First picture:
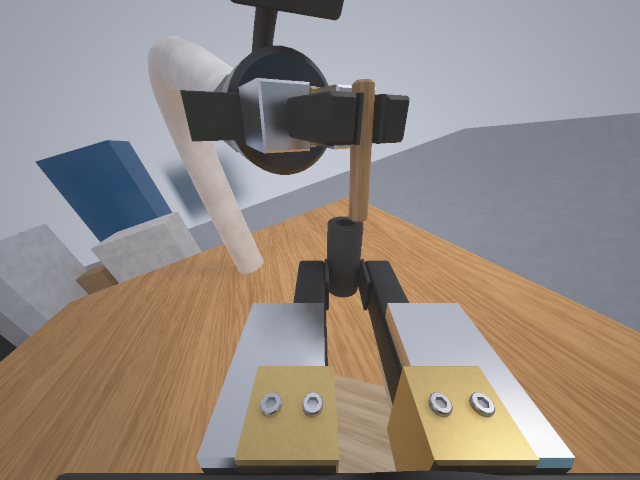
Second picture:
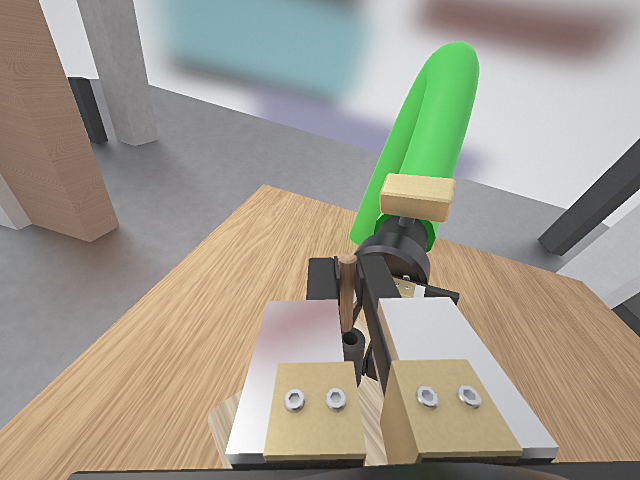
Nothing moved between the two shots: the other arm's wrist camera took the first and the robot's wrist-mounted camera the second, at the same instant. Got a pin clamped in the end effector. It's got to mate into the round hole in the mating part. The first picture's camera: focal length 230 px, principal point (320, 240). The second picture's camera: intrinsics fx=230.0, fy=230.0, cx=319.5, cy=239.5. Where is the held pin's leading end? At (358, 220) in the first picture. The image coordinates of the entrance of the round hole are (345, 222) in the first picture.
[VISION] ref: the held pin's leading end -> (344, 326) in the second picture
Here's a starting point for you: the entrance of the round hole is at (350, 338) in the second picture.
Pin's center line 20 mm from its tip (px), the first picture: (360, 169)
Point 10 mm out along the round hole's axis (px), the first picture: (346, 199)
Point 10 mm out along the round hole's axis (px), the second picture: (351, 325)
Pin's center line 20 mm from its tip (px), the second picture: (345, 301)
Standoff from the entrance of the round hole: 0.0025 m
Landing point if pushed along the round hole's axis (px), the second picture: (344, 329)
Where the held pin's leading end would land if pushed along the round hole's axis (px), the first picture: (357, 226)

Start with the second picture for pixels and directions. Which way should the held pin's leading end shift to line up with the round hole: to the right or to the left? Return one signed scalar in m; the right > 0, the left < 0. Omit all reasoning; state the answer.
+0.0032

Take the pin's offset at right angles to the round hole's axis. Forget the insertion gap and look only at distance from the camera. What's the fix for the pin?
Move it toward the camera.

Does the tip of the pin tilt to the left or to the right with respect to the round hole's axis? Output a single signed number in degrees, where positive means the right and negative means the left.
+0.1

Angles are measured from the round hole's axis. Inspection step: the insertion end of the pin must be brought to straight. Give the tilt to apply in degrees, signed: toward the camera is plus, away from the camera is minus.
4.8°

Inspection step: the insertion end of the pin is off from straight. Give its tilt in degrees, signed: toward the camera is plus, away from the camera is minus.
-4.8°

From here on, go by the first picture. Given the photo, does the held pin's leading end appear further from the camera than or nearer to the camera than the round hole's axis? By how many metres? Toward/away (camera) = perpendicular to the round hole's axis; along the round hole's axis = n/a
0.0030 m nearer

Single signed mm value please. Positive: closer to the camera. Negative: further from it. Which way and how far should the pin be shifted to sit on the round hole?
-3.0

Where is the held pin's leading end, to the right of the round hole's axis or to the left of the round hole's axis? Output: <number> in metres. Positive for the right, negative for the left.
+0.0051

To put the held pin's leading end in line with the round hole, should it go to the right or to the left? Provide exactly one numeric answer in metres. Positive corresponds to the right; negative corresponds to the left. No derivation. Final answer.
-0.0051
